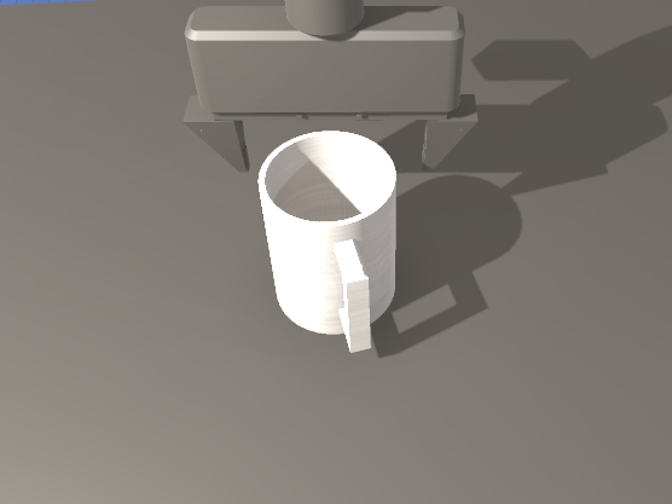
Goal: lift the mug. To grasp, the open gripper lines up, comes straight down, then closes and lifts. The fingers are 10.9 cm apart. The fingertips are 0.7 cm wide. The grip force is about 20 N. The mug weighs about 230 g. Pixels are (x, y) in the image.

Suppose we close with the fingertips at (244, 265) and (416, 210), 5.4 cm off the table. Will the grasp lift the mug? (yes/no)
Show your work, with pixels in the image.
Way in: clear.
The fingers overlap it by 4.5 cm from their tips.
Width at the pads: 7.5 cm
Once gripped, the pads press on it about 10° from head-on.
Weight: about 230 g
Center of mass: (335, 248), 0.3 cm horizontally from the middle of where it's gripped
The pads can hold that.
Answer: yes
